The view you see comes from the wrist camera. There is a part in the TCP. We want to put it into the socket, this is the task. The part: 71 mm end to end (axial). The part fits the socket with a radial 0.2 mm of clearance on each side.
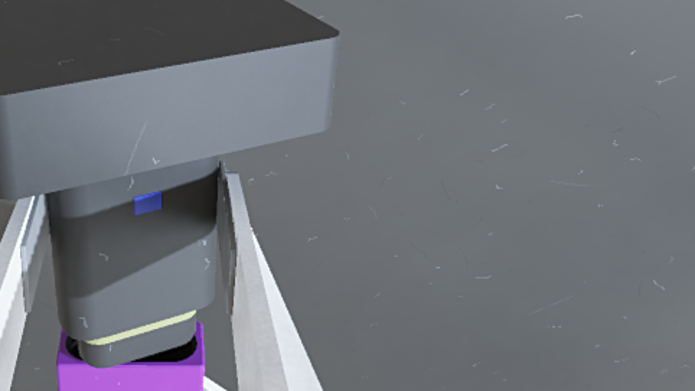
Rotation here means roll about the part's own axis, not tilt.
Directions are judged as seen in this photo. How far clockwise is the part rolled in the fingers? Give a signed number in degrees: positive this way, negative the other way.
-23.6
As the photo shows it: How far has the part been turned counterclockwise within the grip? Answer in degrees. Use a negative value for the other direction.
23.6
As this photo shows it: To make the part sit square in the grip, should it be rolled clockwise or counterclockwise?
clockwise
